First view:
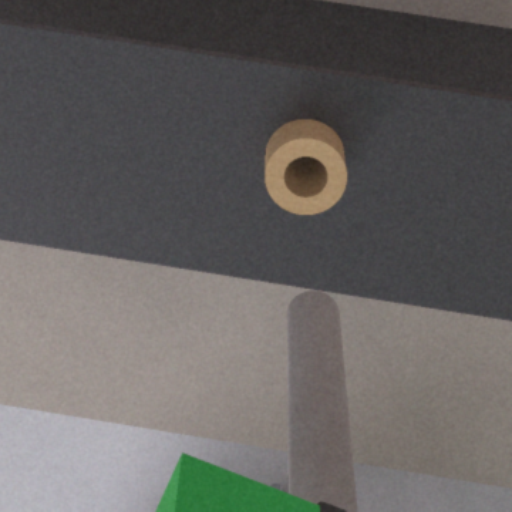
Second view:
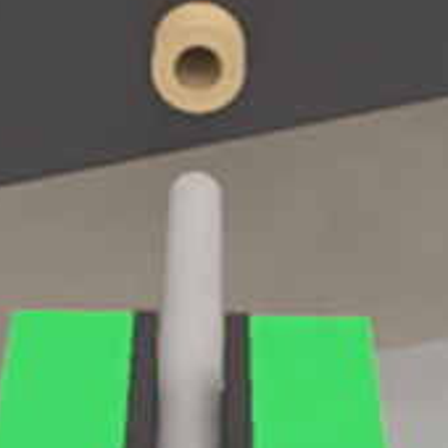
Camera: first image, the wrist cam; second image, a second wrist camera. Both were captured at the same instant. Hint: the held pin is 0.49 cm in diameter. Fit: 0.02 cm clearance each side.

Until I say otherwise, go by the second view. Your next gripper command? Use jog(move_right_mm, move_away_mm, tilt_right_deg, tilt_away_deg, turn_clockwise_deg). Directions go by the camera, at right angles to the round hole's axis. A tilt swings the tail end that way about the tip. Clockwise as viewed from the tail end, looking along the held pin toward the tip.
jog(0.0, 0.0, 0, 0, 0)
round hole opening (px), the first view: (305, 177)
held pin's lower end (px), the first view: (313, 314)
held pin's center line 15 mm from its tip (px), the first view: (317, 396)
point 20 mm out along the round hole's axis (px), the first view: (309, 243)
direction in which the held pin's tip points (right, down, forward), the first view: [0.09, -0.30, 0.95]
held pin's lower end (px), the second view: (195, 197)
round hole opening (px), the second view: (198, 68)
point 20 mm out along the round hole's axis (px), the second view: (196, 134)
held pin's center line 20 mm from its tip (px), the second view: (192, 283)
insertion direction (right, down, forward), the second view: [0.00, -0.45, 0.89]
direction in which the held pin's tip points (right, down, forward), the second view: [0.00, -0.45, 0.89]
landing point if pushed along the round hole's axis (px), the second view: (198, 68)
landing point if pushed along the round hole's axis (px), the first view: (306, 177)
